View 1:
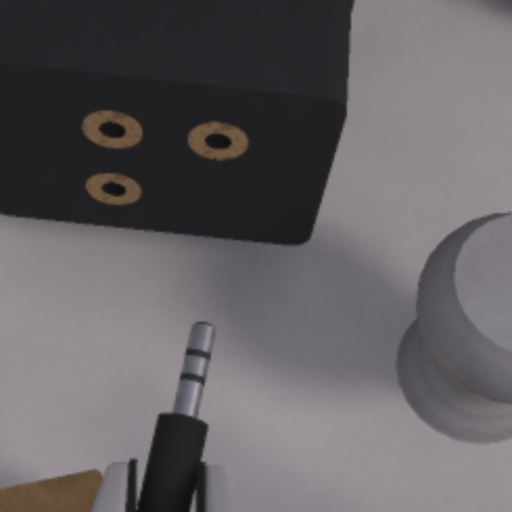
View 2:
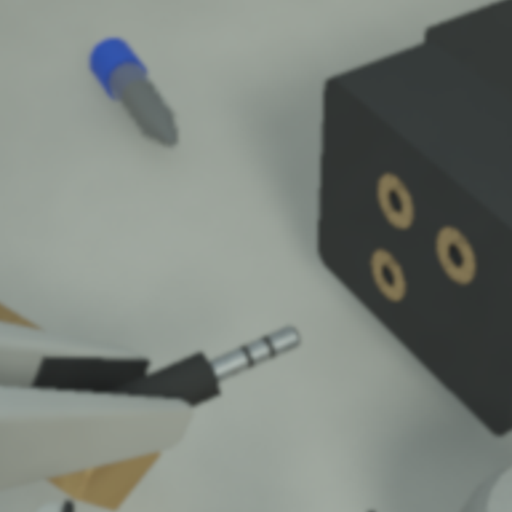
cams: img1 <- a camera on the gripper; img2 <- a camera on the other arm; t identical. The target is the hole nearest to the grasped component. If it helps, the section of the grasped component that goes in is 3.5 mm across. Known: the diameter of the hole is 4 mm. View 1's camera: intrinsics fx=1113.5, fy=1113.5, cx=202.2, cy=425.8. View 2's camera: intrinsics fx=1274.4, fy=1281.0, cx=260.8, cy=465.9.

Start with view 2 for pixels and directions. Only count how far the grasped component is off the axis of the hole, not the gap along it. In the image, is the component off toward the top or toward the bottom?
Bottom
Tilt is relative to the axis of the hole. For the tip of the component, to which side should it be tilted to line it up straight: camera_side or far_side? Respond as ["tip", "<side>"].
["tip", "far_side"]
